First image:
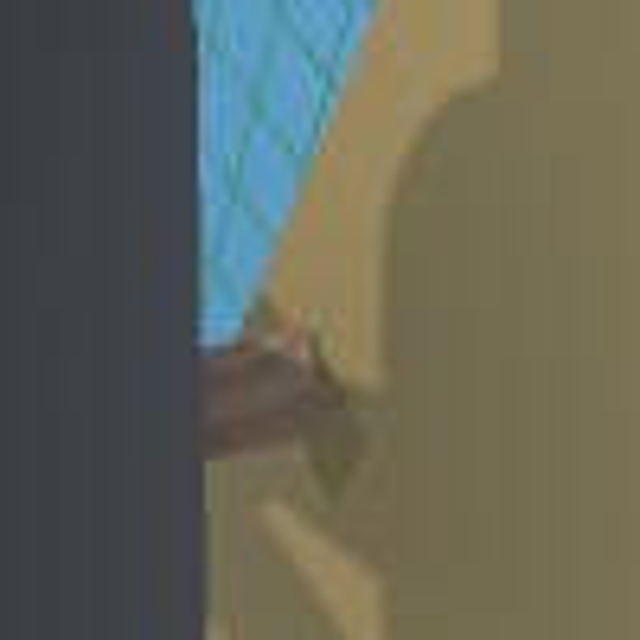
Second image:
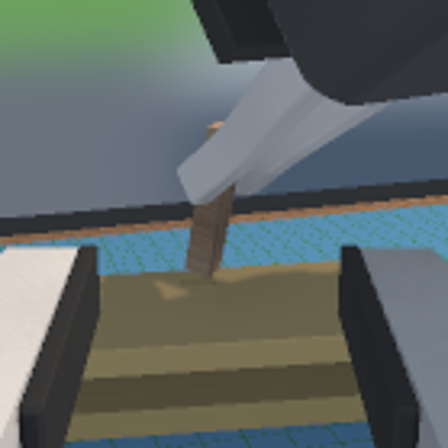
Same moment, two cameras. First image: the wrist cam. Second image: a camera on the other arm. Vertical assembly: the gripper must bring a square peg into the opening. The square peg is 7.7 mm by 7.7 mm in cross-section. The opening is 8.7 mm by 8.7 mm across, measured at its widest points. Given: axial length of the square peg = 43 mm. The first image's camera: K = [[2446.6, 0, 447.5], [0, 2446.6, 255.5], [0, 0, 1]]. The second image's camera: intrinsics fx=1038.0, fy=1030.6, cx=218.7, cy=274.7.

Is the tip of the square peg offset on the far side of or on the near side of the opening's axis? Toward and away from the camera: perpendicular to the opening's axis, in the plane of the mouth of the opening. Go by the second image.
Far side
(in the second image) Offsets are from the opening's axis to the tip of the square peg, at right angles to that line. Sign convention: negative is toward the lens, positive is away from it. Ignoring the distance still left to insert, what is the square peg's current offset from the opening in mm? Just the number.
3.4
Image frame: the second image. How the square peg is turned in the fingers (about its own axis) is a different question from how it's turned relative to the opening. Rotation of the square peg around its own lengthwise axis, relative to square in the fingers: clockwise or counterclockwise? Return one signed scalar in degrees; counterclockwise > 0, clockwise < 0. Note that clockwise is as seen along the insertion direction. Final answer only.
20
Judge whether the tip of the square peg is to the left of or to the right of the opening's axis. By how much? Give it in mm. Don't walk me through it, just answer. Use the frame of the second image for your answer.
Right, 1.4 mm
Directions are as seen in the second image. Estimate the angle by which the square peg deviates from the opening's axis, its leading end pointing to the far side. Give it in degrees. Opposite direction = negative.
9
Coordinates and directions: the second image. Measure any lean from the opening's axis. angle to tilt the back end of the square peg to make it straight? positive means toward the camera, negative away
-9°
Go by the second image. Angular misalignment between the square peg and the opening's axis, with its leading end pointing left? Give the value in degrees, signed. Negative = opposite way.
12
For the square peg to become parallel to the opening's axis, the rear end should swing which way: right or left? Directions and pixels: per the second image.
Left
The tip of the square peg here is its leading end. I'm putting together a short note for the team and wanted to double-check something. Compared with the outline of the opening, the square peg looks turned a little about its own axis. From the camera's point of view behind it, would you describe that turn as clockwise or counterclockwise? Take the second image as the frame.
Clockwise
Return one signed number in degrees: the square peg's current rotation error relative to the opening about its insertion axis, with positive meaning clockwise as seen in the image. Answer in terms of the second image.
33
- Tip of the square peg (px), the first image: (279, 386)
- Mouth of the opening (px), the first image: (322, 429)
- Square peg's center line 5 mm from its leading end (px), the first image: (229, 398)
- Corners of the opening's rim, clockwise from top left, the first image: (315, 346), (365, 440), (329, 510), (282, 418)
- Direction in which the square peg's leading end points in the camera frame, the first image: [0.68, -0.13, 0.72]
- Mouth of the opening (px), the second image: (198, 280)
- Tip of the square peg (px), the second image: (202, 268)
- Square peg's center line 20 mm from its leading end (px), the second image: (213, 205)
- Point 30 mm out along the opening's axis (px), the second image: (192, 178)
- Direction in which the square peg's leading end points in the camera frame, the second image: [-0.16, 0.90, 0.41]
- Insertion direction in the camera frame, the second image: [0.05, 0.96, 0.26]
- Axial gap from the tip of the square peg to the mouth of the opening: 2.5 mm
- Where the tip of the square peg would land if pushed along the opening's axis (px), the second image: (202, 277)
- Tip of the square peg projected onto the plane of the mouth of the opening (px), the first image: (310, 381)
